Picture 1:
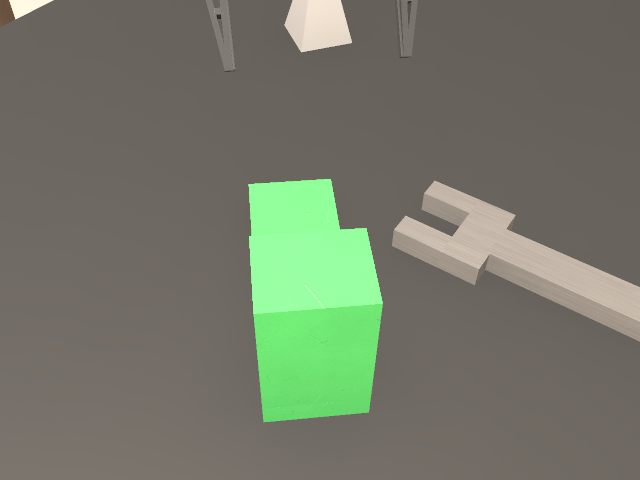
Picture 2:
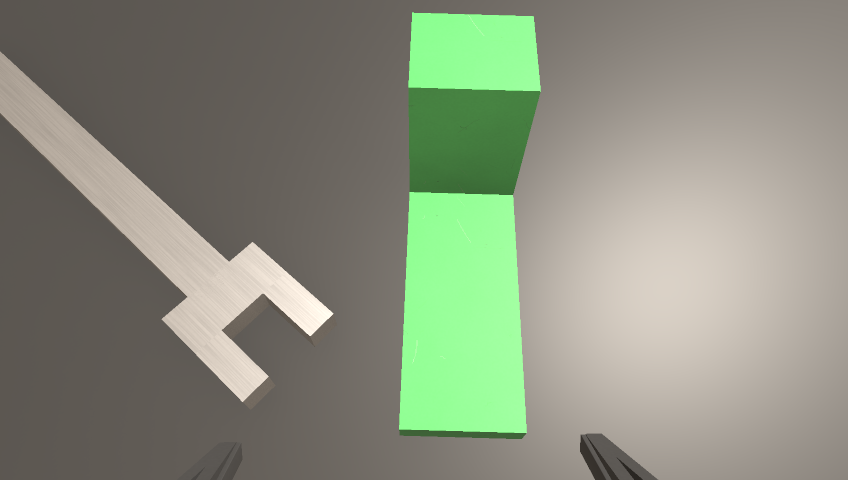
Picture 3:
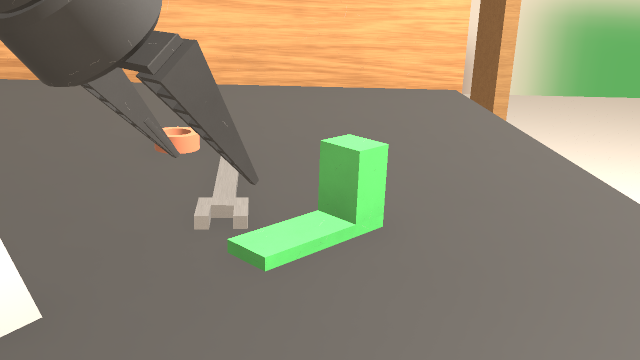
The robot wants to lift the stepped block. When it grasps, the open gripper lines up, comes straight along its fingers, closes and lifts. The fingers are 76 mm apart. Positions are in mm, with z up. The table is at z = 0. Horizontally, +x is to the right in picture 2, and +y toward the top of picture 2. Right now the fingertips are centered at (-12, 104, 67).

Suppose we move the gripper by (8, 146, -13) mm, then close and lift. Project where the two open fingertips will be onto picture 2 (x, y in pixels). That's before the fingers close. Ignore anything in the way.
(332, 35) and (540, 34)

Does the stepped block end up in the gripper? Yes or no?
Yes

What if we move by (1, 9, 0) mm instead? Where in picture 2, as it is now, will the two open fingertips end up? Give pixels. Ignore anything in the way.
(254, 410) and (581, 403)
